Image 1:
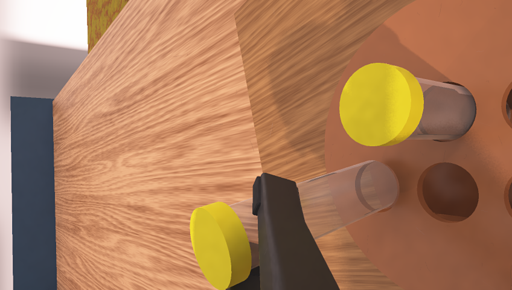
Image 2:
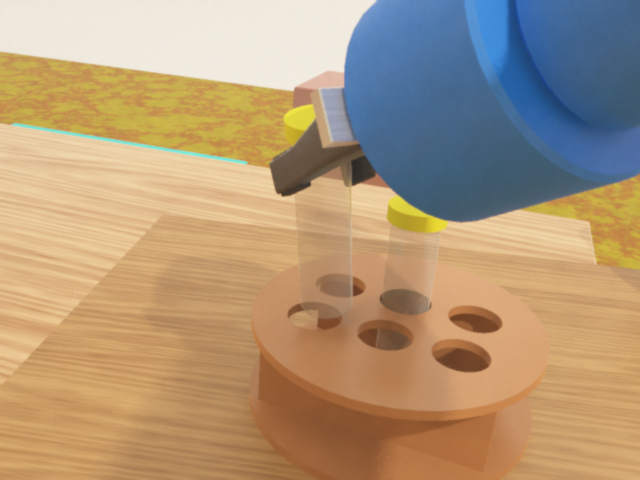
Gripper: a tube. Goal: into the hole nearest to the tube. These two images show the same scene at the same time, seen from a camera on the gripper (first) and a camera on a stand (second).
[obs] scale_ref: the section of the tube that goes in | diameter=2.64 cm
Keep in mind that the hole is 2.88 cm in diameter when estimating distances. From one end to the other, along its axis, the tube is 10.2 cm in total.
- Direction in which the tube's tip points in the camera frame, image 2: [0.03, 0.85, 0.53]
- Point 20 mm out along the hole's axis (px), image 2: (317, 281)
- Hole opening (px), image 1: (375, 186)
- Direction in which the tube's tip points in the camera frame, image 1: [0.81, -0.18, 0.56]

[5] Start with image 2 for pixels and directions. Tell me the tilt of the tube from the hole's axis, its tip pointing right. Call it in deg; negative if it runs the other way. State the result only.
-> 6

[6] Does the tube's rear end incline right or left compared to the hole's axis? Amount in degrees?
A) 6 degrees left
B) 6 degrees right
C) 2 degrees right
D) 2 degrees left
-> A

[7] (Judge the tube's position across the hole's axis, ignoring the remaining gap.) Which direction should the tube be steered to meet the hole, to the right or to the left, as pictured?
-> It should be steered to the left.

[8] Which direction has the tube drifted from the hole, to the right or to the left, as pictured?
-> It has drifted to the right.
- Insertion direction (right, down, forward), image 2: [-0.07, 0.91, 0.40]
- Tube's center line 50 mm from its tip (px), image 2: (324, 220)
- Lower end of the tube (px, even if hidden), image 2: (326, 304)
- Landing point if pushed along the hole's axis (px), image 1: (384, 182)

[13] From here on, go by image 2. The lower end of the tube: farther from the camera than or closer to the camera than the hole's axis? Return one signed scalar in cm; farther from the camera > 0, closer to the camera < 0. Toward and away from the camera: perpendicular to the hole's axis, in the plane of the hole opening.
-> 0.05
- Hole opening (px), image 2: (314, 315)

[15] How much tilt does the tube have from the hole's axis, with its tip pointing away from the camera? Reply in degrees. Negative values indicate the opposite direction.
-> 8
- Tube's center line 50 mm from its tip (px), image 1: (309, 209)
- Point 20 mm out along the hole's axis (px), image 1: (353, 189)
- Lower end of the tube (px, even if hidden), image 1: (376, 183)
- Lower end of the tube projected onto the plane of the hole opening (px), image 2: (325, 315)
